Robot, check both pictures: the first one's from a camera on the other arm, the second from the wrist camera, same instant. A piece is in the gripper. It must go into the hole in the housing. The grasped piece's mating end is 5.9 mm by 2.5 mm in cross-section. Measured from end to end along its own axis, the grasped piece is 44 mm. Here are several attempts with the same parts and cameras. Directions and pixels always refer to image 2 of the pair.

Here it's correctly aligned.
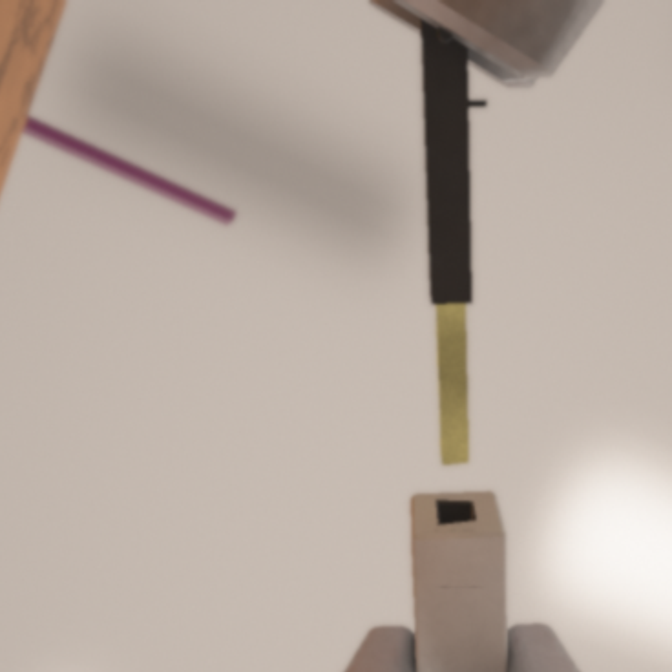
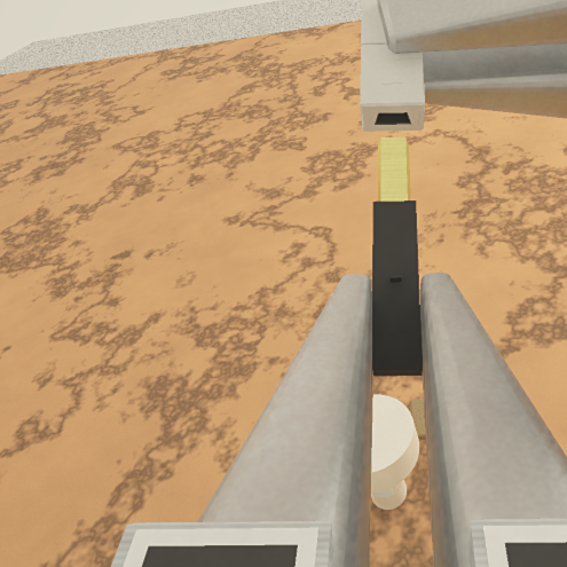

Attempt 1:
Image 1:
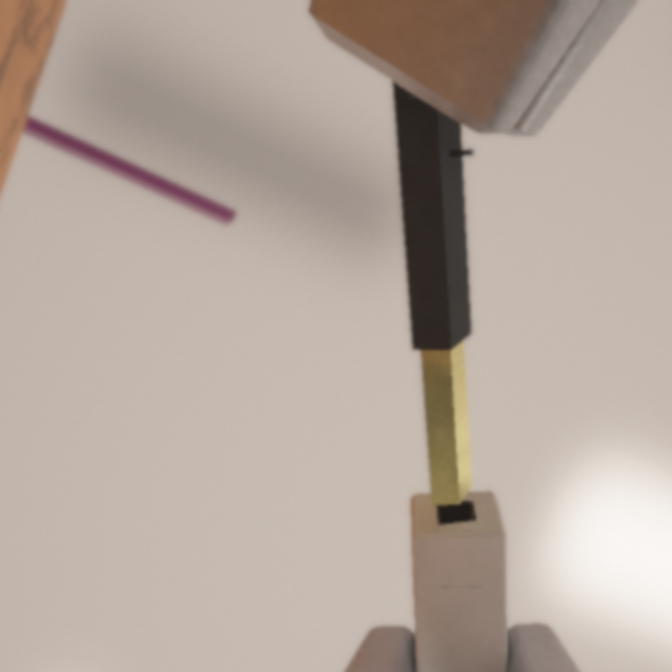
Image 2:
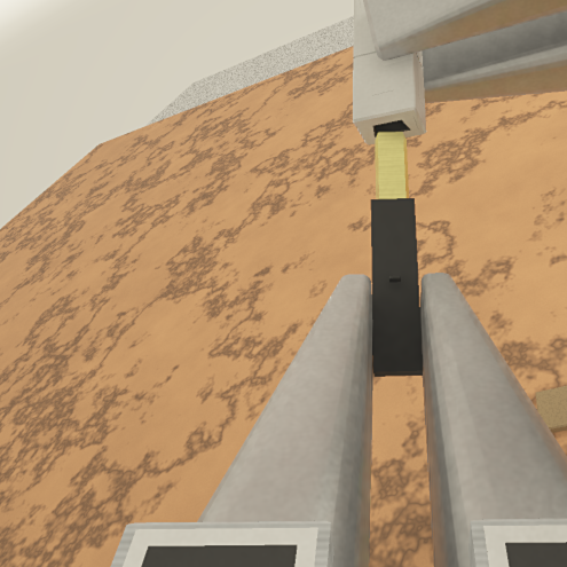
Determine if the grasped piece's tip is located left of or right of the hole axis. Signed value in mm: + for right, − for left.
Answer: +0.1
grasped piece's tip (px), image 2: (390, 135)
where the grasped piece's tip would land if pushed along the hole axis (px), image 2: (390, 129)
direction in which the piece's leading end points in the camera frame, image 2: [-0.02, -0.91, 0.42]

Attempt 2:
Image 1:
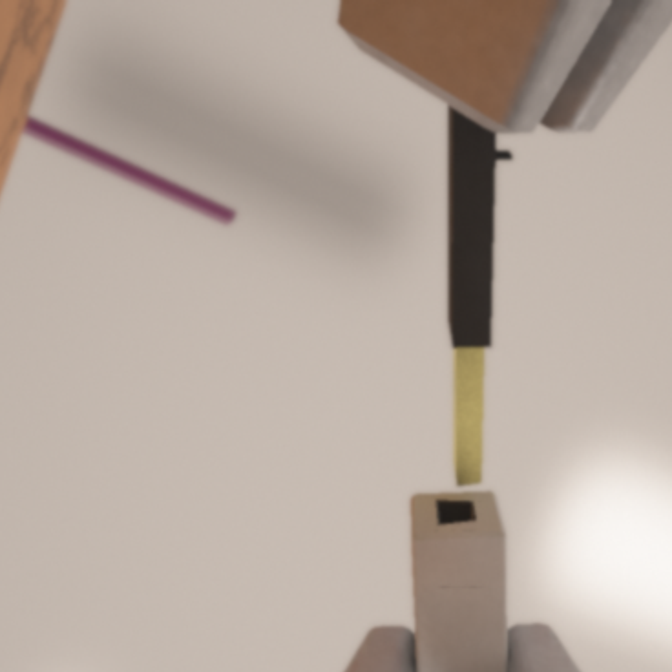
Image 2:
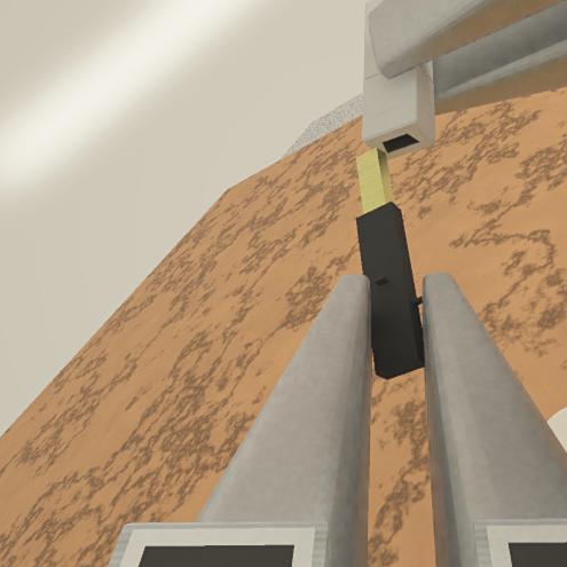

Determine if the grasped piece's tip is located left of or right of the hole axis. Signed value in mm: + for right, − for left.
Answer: -5.7
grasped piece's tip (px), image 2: (369, 155)
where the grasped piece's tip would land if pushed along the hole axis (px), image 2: (369, 148)
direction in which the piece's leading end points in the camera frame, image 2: [-0.13, -0.82, 0.56]

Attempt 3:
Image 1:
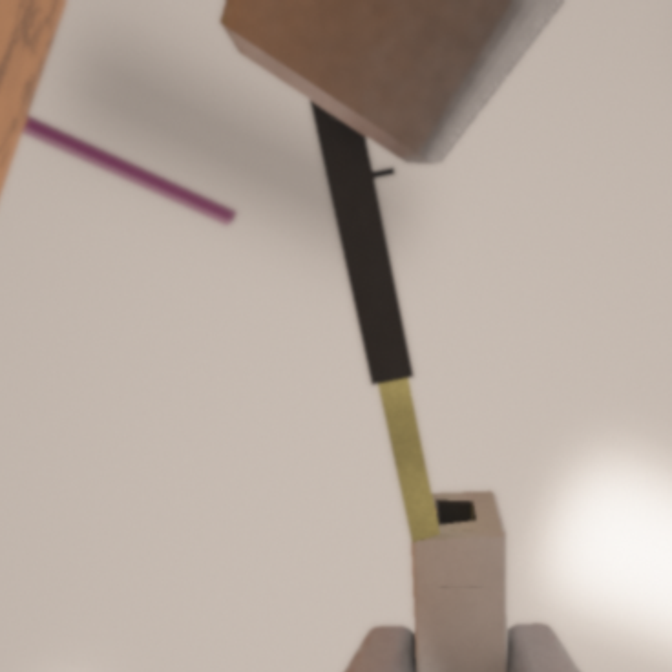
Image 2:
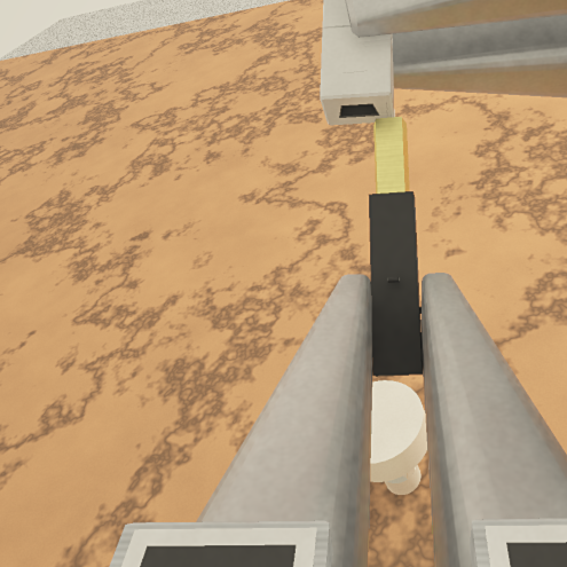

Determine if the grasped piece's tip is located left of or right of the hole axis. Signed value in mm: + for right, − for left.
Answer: +5.5
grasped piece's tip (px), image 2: (389, 120)
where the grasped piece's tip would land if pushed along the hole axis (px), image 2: (389, 118)
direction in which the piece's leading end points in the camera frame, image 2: [-0.03, -0.96, 0.27]

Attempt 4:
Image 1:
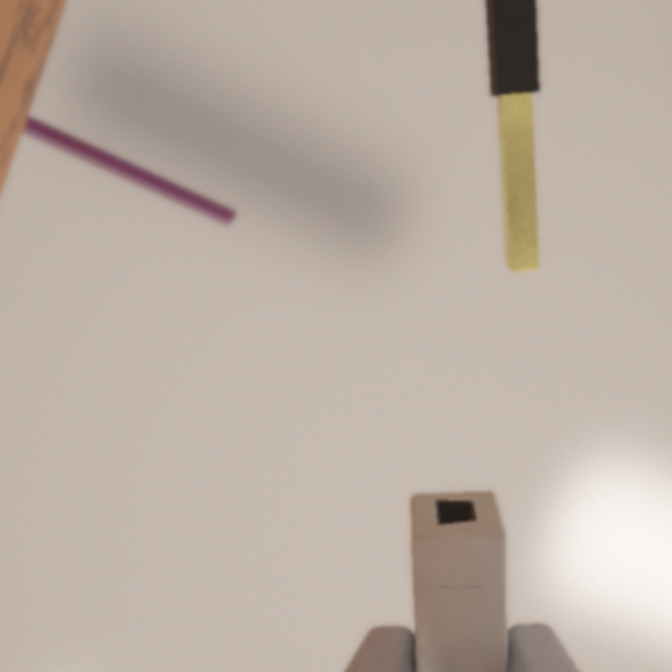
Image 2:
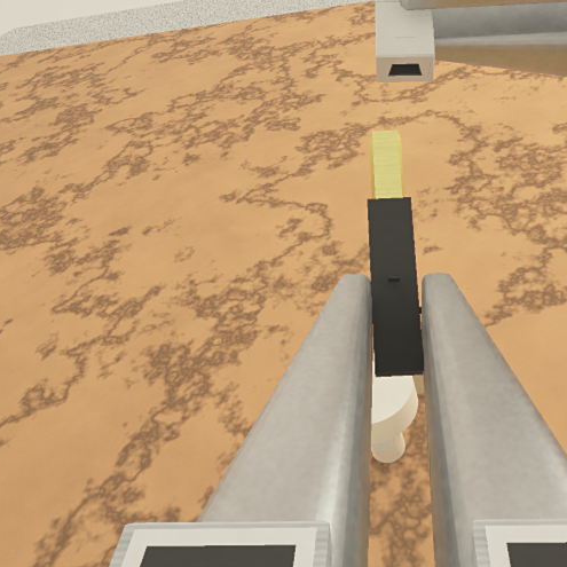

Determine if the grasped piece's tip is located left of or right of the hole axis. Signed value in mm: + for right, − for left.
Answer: -4.4
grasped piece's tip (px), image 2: (384, 134)
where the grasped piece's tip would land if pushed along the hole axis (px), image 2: (382, 47)
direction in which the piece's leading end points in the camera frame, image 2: [-0.05, -0.91, 0.41]

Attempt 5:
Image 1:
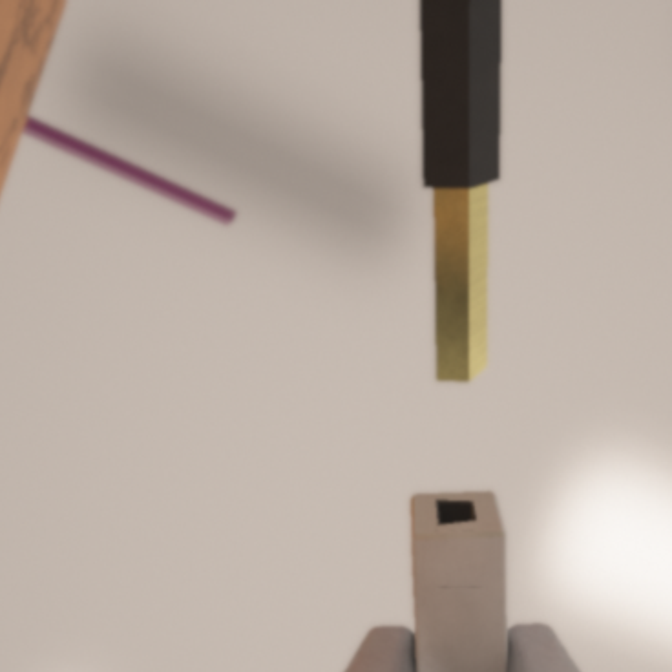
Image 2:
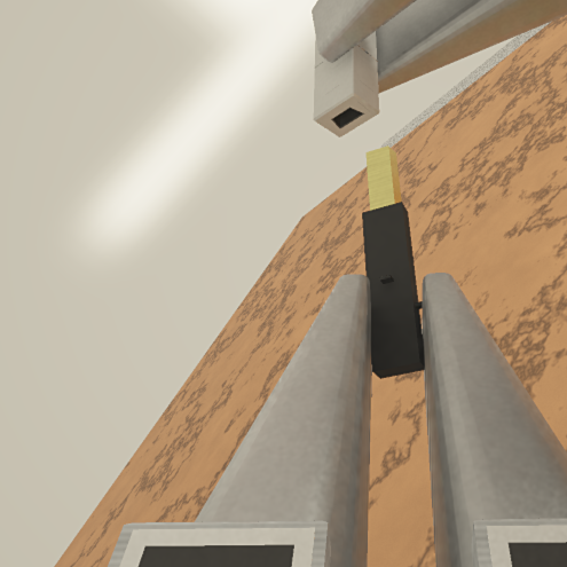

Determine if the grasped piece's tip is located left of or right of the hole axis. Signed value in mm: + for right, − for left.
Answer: +6.5
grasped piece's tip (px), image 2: (379, 152)
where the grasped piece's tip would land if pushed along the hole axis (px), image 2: (376, 95)
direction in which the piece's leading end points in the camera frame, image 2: [-0.07, -0.83, 0.55]
